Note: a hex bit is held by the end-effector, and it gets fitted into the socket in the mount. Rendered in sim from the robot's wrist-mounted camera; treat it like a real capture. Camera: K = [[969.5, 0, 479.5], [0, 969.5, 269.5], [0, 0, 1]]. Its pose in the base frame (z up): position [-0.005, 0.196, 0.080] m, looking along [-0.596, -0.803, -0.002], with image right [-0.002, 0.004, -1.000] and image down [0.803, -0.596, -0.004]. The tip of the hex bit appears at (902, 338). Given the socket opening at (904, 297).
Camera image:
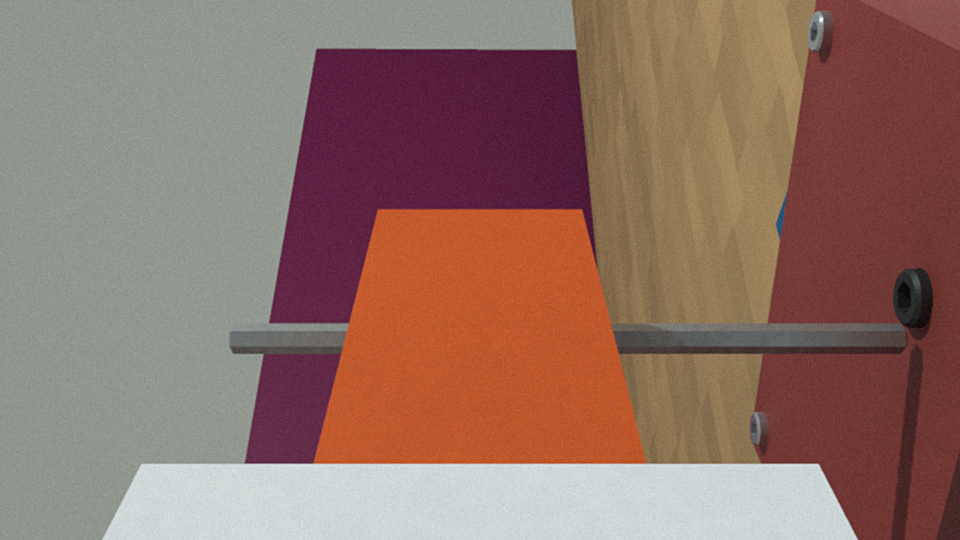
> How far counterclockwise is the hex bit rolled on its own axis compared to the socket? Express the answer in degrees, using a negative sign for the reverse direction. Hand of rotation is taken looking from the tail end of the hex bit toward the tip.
0.0
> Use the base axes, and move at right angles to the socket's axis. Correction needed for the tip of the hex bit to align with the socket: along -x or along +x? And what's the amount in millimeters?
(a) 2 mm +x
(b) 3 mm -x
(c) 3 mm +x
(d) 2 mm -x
b
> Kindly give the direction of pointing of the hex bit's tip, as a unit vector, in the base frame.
[0.00, 0.00, -1.00]
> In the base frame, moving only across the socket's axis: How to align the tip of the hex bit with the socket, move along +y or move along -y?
+y
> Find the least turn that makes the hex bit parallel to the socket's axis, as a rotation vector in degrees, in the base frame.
[0, 0, 0]
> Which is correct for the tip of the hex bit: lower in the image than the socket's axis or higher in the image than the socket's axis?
lower
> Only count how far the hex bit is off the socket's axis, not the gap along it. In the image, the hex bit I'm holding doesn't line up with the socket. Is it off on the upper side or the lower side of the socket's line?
lower
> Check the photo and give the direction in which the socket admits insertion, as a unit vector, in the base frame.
[0.00, 0.00, -1.00]
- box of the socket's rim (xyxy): [897, 281, 911, 314]
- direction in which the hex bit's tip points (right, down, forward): [1.00, 0.00, 0.00]
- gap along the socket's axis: 0 mm
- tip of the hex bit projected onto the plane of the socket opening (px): (903, 338)
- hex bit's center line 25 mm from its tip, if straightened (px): (649, 337)
